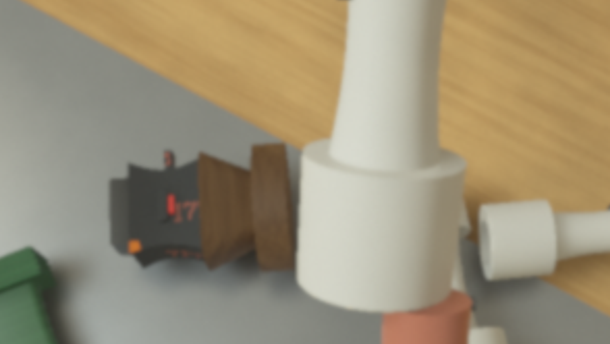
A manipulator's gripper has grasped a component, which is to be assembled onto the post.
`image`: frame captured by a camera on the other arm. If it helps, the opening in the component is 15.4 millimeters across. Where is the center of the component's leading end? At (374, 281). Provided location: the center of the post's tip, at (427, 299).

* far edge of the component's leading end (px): (377, 255)
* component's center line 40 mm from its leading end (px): (394, 30)
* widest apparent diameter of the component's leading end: 154 px
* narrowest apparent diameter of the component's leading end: 57 px
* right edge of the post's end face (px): (471, 300)
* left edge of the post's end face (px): (383, 297)
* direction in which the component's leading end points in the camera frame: [-0.07, 0.90, 0.43]
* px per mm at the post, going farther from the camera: 2.2
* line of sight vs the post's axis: 69°
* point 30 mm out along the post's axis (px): (436, 110)
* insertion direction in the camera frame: [-0.02, 0.92, 0.39]

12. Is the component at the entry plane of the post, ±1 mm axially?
yes
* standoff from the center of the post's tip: 0.0010 m
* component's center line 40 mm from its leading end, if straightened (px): (380, 28)
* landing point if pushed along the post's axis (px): (374, 287)

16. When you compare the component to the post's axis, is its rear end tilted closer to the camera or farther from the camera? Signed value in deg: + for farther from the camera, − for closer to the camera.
-2

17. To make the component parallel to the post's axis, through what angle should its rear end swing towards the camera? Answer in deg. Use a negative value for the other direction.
-2

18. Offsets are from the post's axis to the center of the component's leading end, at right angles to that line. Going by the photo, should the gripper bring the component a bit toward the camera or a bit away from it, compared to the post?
A bit toward the camera, 4.9 mm.

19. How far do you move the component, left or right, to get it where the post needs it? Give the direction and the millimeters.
8.7 mm right

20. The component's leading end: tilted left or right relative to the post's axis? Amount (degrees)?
left, 3°
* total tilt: 4°
